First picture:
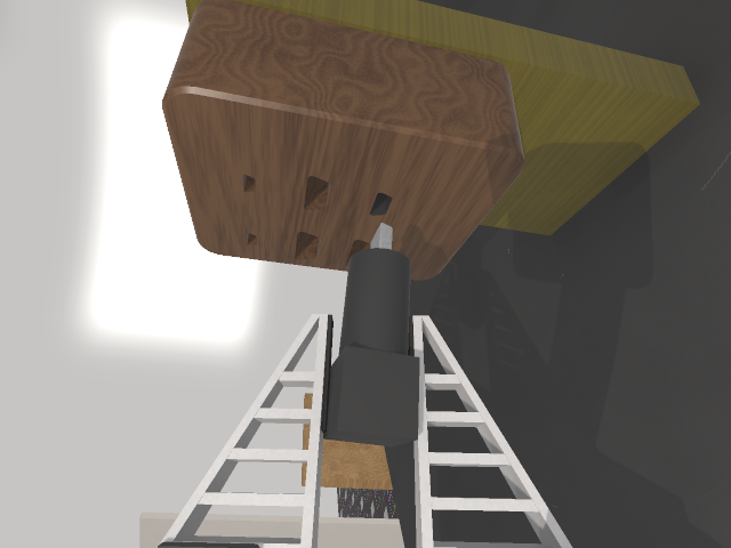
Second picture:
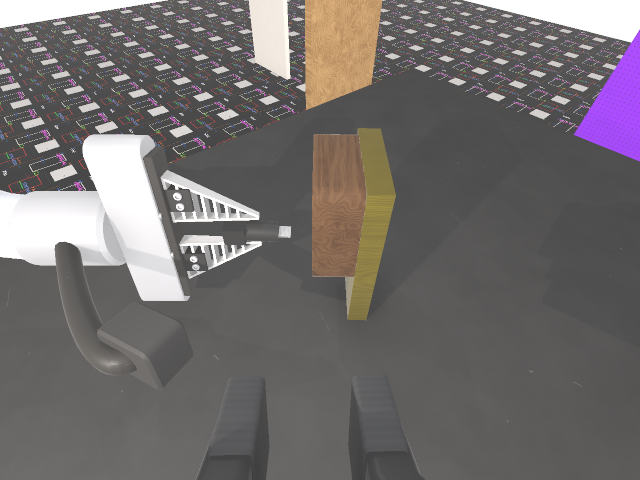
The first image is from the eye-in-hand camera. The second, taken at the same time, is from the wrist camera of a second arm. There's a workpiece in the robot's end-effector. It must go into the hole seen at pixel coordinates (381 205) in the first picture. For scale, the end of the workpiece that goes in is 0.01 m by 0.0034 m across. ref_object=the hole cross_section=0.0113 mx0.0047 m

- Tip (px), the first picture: [382, 233]
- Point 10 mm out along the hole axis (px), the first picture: [380, 234]
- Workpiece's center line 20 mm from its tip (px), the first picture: [376, 306]
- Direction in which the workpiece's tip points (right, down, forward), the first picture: [0.08, -0.88, 0.46]
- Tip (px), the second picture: [290, 232]
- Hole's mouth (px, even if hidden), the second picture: [312, 225]
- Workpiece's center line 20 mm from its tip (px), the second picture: [264, 231]
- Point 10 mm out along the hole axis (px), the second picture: [299, 225]
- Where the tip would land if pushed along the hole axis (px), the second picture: [312, 233]
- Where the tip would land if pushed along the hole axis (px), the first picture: [383, 183]
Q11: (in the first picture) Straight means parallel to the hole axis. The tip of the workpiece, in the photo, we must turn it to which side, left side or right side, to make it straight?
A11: left
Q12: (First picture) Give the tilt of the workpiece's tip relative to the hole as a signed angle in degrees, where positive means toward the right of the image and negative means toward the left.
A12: +3°
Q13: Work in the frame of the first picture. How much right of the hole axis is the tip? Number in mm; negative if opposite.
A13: 0
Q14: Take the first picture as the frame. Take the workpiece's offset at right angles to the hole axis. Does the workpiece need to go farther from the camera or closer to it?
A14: Farther from the camera, by 10 mm.
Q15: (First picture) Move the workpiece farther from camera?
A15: Yes
